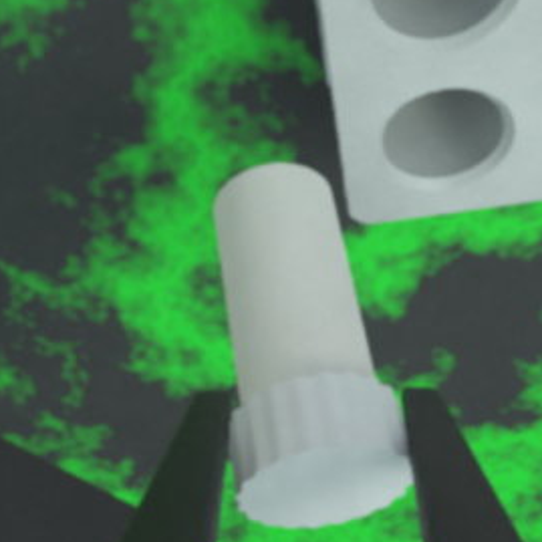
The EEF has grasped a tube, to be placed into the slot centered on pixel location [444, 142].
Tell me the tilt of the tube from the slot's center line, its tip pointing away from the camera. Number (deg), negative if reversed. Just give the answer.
-1

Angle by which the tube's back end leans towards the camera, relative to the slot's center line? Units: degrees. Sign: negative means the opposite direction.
-1

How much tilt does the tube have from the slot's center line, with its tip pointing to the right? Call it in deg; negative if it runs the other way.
-5

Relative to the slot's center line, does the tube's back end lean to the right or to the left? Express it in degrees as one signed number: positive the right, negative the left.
5
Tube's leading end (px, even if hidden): (272, 202)
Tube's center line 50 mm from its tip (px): (310, 402)
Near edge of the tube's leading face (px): (263, 166)
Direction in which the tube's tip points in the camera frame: [-0.16, -0.80, 0.58]
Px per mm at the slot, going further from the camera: 3.3
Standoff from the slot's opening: 10 mm
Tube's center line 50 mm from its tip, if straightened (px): (287, 404)
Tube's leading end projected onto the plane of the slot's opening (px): (270, 167)
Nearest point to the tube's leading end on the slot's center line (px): (451, 176)
